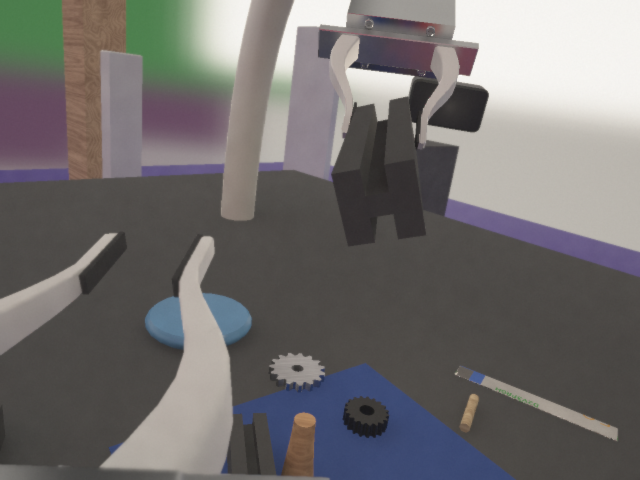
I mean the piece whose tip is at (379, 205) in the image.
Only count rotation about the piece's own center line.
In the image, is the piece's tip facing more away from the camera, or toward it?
Toward
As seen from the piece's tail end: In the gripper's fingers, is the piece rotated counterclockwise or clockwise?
Clockwise
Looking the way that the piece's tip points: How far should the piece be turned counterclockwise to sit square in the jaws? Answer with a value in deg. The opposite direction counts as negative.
19
